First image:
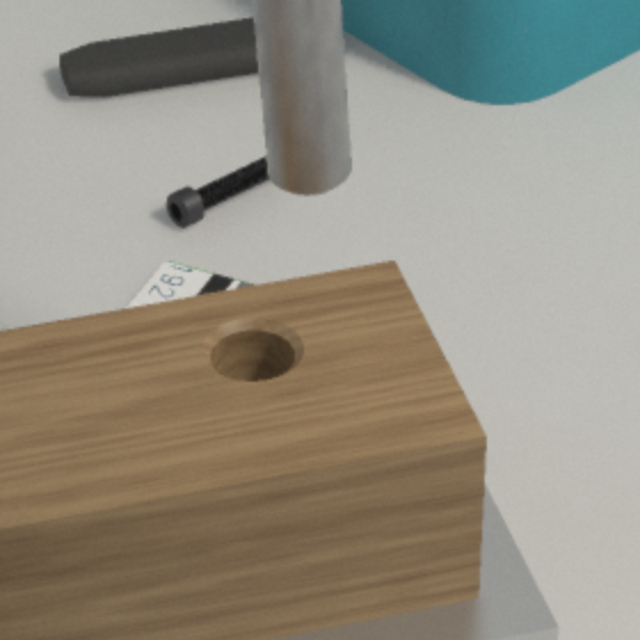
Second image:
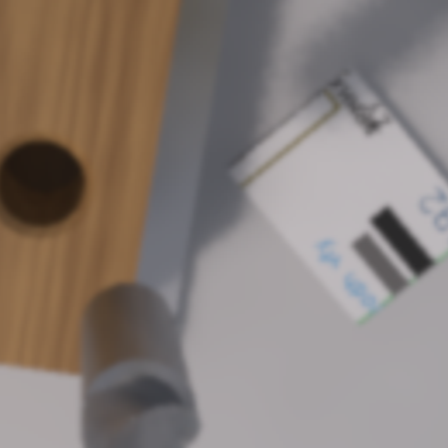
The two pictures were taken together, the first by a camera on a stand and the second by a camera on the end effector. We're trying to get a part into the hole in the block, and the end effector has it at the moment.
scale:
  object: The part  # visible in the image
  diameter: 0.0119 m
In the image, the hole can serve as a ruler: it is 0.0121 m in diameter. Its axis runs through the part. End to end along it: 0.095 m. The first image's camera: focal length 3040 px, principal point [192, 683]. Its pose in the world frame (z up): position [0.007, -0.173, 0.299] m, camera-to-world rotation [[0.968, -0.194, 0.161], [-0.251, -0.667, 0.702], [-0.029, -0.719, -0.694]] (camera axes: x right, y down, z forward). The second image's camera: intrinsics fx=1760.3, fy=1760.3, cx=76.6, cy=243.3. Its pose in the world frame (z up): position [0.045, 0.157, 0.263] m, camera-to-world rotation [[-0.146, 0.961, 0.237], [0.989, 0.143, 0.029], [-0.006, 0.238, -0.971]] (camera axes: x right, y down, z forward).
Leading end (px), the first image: [310, 175]
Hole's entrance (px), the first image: [252, 349]
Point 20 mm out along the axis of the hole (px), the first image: [250, 233]
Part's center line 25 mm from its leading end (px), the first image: [298, 24]
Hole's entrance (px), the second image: [40, 185]
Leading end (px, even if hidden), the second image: [127, 327]
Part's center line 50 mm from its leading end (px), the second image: [142, 441]
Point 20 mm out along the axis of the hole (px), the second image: [36, 219]
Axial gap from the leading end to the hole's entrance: 18 mm
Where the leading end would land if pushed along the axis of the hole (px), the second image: [124, 288]
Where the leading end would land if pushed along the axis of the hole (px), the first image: [310, 280]
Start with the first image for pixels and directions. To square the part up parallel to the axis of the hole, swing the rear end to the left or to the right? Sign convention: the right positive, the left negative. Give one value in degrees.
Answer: +4
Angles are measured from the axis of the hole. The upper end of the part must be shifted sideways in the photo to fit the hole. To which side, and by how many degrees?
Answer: Right, 4°
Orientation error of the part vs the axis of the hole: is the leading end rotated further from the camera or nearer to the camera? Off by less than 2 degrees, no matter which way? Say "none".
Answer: none
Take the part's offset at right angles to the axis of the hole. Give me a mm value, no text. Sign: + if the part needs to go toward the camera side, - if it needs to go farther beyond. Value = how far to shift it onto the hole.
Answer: 16
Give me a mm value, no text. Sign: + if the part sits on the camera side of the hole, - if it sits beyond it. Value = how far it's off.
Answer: -16
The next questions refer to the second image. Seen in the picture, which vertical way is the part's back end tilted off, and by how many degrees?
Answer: Up, 4°
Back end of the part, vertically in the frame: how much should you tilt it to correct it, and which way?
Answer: 4°, down
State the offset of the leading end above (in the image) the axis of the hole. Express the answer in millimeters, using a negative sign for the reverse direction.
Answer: -14
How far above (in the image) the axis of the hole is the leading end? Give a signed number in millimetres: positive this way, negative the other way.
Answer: -14
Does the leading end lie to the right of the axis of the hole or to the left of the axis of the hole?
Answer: Right
